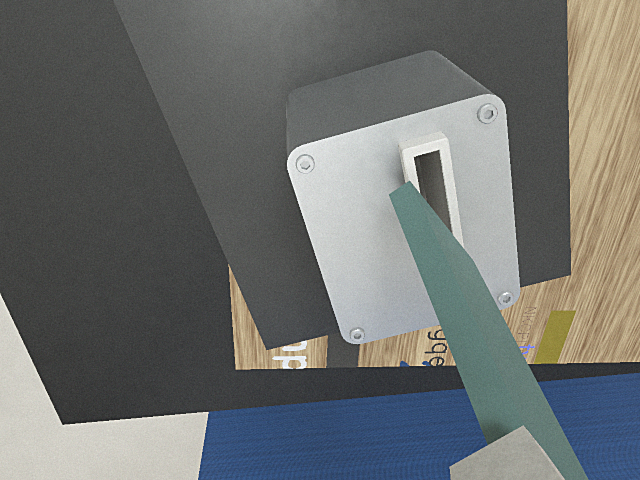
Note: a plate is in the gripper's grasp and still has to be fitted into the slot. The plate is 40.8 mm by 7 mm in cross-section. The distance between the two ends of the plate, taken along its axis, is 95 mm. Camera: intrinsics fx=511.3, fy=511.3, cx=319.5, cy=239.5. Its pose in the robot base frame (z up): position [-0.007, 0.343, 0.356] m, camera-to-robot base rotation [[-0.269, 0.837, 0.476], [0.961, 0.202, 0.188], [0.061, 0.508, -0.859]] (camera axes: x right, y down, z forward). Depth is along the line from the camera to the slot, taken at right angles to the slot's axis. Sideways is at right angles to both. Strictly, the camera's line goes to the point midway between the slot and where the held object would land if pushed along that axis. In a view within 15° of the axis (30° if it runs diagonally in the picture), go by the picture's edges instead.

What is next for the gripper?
Swing the plate's back end 10.2° closer to the camera, pivoting on its leading end. Twist it 22.9° clockwise, as seen from its back end. Shift the plate 3 mm right and 1 mm closer to the camera. Then guide it straight in.

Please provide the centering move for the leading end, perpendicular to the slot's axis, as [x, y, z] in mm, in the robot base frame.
[-2.9, 0.9, 0.0]

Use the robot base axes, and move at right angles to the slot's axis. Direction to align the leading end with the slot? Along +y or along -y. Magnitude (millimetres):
+y, 1 mm

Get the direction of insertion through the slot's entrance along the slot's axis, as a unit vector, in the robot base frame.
[0.00, 0.00, -1.00]

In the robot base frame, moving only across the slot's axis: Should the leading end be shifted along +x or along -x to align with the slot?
-x

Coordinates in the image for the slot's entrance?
[437, 215]

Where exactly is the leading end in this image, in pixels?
[433, 229]

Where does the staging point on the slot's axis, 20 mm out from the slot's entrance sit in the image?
[456, 250]

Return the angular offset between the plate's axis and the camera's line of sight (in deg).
43.6°

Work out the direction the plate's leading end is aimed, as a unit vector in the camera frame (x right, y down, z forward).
[-0.13, -0.64, 0.76]

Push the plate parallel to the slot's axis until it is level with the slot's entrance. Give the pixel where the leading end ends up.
[430, 223]

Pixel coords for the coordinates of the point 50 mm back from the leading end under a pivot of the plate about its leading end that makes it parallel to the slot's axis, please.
[492, 344]
